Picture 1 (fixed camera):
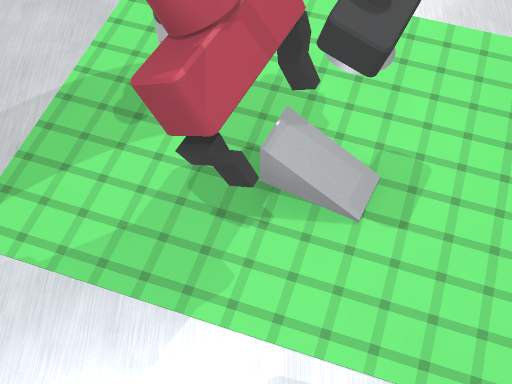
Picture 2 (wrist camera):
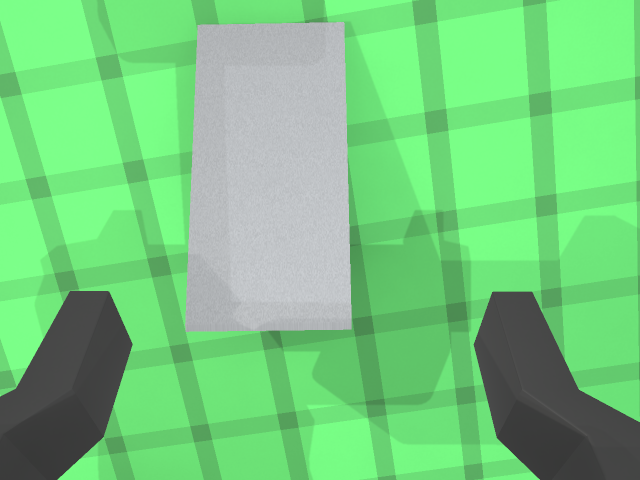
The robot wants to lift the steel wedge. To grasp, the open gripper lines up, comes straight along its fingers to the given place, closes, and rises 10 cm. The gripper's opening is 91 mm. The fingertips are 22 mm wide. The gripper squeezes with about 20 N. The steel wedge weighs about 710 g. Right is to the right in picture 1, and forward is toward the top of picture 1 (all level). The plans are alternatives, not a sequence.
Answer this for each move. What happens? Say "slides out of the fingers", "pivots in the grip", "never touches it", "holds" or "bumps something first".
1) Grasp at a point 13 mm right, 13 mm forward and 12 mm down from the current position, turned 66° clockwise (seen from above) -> slides out of the fingers
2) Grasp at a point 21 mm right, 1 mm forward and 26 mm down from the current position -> holds
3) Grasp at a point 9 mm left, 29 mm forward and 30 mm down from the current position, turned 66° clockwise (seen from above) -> bumps something first
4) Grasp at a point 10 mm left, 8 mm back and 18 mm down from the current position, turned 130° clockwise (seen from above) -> slides out of the fingers
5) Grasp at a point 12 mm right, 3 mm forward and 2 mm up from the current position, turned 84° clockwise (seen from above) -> never touches it
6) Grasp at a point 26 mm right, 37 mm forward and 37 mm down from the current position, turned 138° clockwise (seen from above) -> bumps something first
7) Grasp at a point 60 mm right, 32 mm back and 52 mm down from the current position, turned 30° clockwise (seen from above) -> bumps something first
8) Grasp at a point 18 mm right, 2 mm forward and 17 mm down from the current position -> holds
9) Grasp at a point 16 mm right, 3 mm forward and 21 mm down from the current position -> holds
